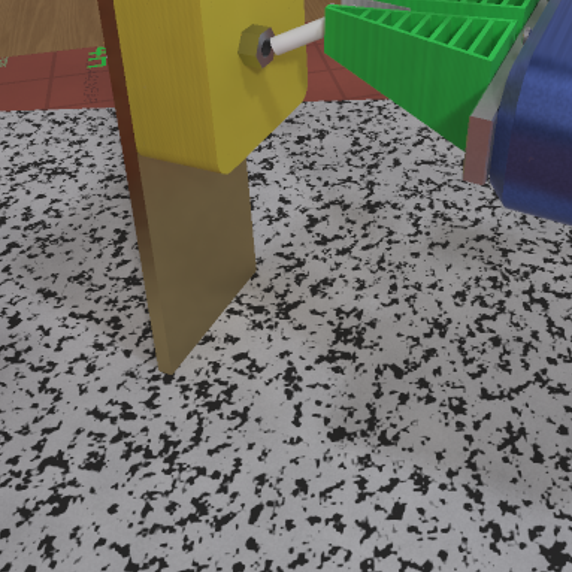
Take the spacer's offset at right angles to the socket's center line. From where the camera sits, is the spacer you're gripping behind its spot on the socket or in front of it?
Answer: Behind
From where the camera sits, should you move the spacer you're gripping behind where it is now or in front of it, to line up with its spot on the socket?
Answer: In front
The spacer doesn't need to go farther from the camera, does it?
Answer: No, it doesn't.
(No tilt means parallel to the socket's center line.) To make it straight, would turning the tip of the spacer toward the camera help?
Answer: No
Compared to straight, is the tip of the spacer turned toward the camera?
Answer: Yes
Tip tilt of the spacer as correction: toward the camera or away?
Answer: As correction, the tip should be tilted 8° away from the camera.
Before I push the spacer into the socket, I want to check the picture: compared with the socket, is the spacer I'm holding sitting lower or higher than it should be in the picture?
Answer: higher
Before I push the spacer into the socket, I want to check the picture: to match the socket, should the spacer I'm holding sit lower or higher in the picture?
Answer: lower
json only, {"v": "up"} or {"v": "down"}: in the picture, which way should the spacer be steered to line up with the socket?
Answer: {"v": "down"}
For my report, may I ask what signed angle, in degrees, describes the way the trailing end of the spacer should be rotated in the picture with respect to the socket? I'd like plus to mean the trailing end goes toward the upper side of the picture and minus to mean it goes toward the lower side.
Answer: -30°
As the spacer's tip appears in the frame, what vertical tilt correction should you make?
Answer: Tip tilted up
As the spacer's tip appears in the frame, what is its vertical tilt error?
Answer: Tip tilted down
